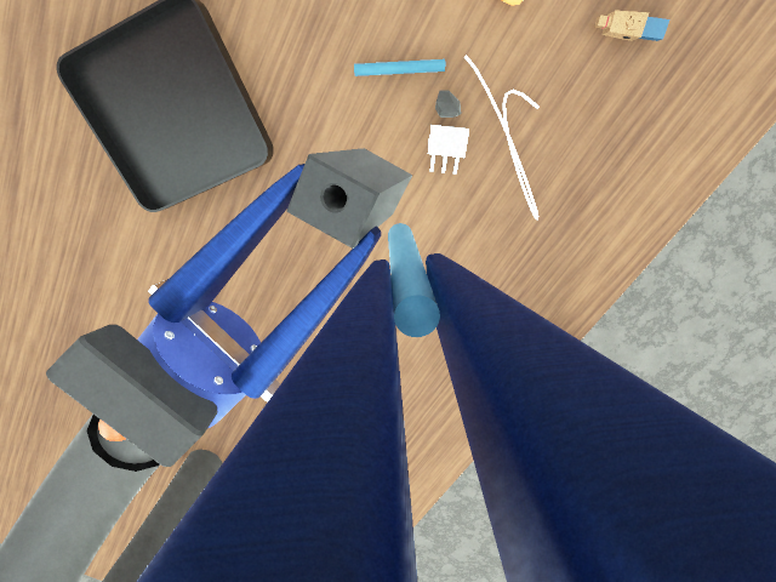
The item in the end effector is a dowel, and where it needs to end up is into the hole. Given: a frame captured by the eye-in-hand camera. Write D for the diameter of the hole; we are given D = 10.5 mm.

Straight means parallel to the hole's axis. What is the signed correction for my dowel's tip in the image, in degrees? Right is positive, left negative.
13.3°

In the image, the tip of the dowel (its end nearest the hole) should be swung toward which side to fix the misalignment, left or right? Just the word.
right

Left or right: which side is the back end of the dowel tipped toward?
Right

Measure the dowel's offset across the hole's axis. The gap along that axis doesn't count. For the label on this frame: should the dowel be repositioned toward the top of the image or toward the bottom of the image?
Top

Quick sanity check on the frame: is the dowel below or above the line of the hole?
Below

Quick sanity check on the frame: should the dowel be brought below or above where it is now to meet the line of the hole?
Above

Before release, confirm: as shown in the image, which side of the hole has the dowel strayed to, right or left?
Right

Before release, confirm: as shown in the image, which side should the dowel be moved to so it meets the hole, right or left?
Left

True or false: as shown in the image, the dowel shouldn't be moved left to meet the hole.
False
